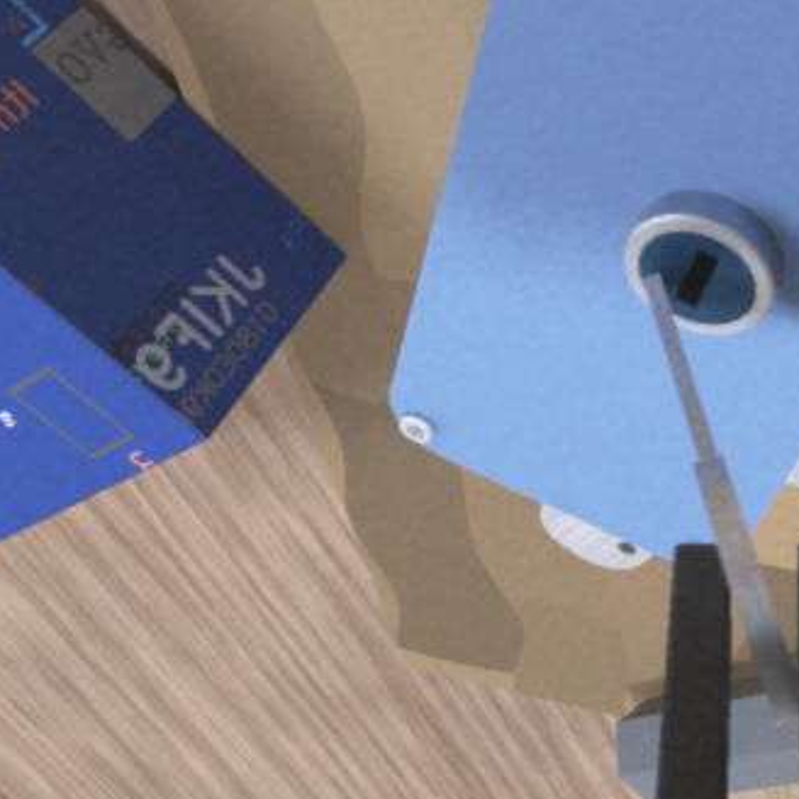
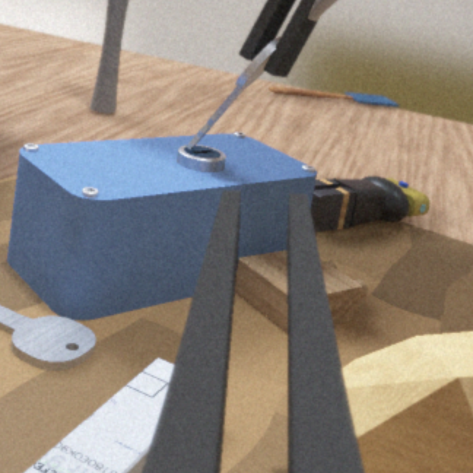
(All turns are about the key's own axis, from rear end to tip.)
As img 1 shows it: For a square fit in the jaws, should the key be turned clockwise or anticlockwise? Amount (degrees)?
11° clockwise
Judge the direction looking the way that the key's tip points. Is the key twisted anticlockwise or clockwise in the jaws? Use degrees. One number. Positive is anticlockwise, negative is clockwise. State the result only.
11
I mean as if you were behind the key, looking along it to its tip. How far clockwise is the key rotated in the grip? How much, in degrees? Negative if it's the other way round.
-11
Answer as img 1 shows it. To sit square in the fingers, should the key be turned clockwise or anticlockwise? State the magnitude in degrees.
11° clockwise
